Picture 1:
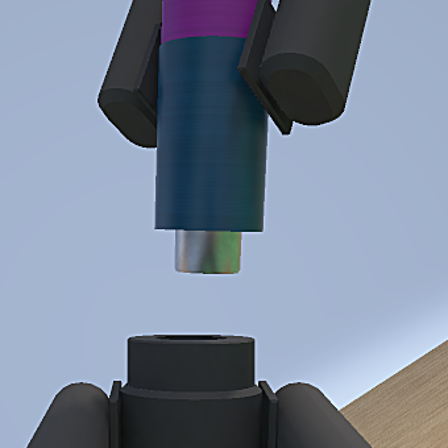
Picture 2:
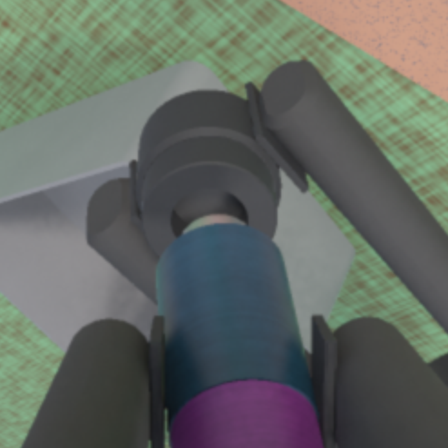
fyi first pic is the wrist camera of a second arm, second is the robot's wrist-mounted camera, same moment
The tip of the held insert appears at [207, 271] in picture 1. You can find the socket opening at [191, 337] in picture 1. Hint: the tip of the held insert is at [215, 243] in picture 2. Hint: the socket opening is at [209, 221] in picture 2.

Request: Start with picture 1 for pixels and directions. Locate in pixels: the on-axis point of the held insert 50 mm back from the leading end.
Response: [216, 24]
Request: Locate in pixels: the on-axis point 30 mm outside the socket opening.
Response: [191, 193]
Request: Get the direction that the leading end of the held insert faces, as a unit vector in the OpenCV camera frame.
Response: [-0.03, 0.99, 0.15]
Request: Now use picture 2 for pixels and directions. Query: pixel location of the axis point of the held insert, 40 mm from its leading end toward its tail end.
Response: [240, 406]
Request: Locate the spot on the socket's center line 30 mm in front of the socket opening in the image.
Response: [212, 319]
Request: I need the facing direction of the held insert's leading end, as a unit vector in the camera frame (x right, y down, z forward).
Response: [-0.10, -0.62, 0.78]
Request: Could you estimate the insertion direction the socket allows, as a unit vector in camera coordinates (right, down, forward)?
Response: [-0.03, -0.58, 0.82]
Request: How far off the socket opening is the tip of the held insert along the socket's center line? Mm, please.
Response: 14 mm
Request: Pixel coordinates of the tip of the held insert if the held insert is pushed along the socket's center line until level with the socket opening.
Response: [214, 202]
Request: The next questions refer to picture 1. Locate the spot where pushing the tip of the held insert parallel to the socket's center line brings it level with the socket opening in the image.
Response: [206, 337]
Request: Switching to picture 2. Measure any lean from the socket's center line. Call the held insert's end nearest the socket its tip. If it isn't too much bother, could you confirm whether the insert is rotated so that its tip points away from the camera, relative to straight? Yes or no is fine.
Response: No
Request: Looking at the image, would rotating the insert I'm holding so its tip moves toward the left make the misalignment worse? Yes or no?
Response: Yes
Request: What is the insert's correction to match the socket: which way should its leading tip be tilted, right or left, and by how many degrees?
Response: Right, 4 degrees
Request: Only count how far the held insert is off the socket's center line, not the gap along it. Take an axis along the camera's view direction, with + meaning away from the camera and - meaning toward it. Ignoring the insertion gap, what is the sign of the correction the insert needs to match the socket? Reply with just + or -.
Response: +
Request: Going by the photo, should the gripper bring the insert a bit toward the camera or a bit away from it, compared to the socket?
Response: A bit away from the camera, 4 mm.
